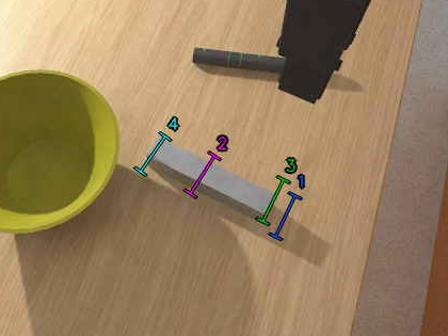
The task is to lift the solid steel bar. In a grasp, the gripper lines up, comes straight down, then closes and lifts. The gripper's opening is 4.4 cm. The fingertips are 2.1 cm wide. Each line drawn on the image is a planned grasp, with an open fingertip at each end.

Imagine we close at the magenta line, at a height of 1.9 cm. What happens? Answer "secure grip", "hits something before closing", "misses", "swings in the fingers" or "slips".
secure grip
